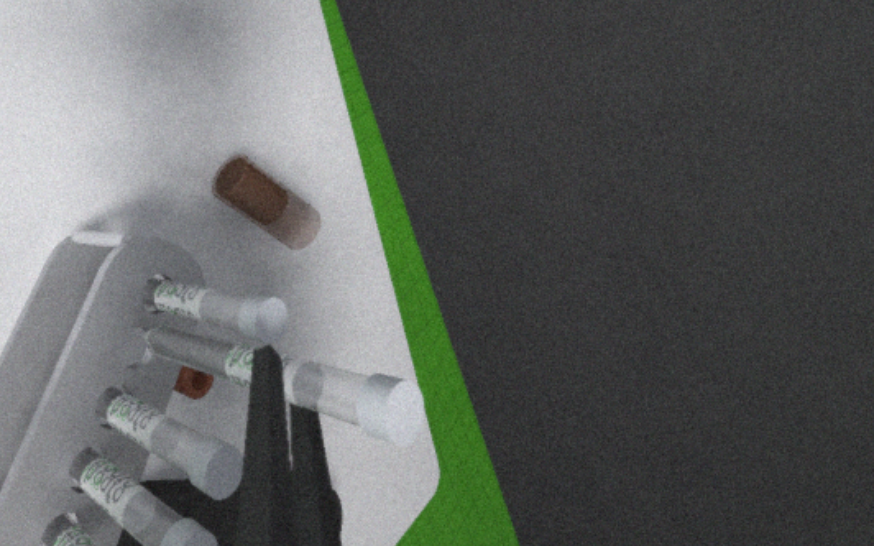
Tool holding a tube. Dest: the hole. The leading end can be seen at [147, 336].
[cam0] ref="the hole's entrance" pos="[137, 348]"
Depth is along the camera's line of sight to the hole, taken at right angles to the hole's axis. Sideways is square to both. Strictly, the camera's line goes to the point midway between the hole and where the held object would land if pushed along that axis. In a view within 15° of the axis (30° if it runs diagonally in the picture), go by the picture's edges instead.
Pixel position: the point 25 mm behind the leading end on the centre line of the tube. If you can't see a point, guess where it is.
[186, 347]
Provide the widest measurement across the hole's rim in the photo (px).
43
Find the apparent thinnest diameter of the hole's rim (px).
34
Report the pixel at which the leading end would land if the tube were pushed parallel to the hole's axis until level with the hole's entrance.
[147, 335]
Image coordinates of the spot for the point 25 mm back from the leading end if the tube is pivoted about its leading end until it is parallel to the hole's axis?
[189, 350]
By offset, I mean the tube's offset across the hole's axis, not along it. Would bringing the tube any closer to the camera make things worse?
No
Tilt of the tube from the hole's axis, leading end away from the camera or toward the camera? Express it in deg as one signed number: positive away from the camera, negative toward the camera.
3
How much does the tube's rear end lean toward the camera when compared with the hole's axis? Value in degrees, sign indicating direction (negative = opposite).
3
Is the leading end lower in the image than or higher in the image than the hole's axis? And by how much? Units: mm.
5 mm higher
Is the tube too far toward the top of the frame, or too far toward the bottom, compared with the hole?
Too far toward the top
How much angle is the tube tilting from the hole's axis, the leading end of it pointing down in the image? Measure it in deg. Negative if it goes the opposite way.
1
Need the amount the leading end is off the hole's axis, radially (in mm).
5
